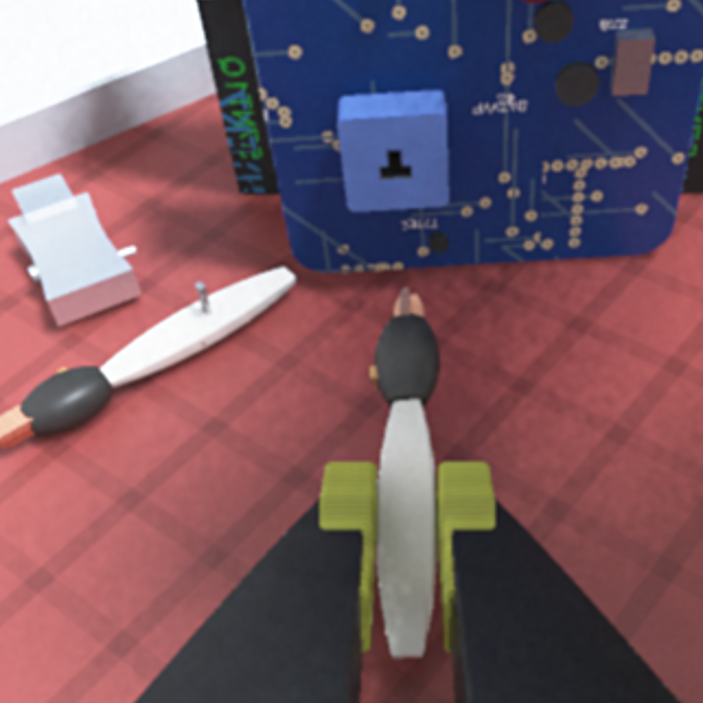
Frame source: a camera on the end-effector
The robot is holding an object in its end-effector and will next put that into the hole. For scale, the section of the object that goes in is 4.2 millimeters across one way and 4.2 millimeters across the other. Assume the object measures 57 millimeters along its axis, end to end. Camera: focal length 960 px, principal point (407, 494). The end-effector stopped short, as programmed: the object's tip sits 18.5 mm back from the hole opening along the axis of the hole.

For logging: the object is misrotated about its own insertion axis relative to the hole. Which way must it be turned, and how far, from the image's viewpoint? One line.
clockwise 8 degrees
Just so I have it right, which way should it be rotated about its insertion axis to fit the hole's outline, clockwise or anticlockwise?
Clockwise
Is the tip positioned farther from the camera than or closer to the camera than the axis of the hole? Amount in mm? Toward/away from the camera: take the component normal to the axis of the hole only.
10.3 mm farther
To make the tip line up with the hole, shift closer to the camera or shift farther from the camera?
closer
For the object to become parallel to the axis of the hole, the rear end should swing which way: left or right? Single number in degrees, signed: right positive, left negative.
1
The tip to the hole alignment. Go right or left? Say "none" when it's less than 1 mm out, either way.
left
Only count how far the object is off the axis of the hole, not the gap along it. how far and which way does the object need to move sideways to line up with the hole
1.4 mm left
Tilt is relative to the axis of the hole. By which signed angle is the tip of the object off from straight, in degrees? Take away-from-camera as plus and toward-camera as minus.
-12°
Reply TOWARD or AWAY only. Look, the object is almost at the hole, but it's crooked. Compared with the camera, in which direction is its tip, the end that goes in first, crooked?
TOWARD
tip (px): (407, 293)
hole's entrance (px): (395, 164)
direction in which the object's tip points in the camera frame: [0.00, -0.90, 0.44]
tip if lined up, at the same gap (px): (396, 238)
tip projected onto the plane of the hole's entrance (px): (405, 219)
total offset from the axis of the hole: 10.4 mm
